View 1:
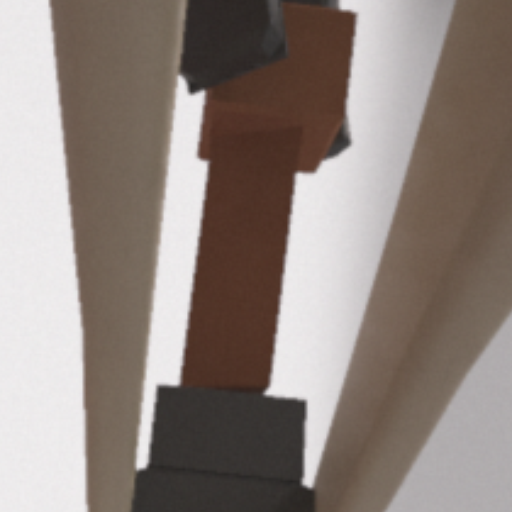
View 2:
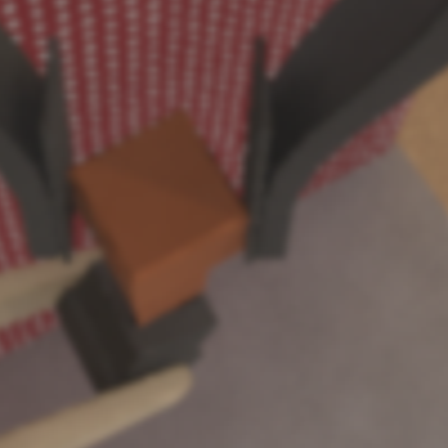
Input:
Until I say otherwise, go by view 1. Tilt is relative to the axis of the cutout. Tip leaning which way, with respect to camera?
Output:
Away from the camera.
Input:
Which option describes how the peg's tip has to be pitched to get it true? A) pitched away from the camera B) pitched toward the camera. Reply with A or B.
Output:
B
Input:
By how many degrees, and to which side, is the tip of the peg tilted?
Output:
3° to the left
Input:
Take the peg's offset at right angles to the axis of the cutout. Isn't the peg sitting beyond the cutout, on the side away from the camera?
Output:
No
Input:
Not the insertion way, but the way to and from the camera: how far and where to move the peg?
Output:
1.2 mm farther from the camera
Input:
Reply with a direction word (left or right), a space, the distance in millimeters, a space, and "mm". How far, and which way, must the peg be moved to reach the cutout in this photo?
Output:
left 1.3 mm
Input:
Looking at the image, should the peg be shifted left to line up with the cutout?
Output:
Yes
